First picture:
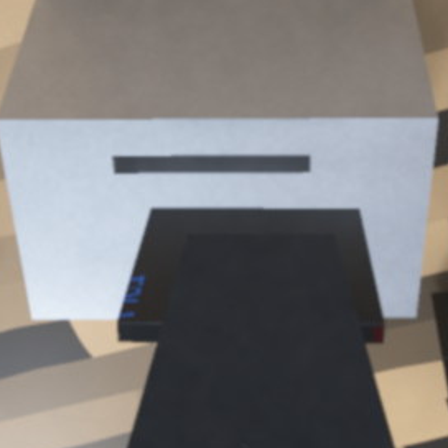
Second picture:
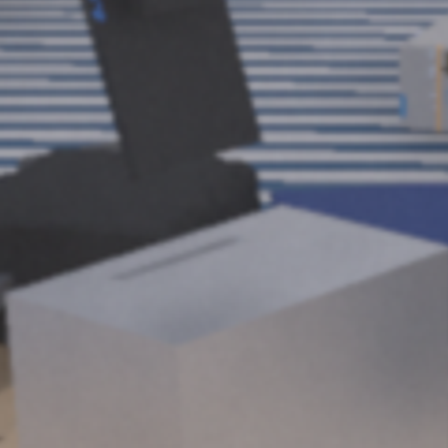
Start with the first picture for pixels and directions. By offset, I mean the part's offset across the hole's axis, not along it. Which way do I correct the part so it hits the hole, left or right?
left

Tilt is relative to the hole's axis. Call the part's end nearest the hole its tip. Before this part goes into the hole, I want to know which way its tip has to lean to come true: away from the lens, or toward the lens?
Toward the lens

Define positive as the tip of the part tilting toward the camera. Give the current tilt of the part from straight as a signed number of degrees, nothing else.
-18

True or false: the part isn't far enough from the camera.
True
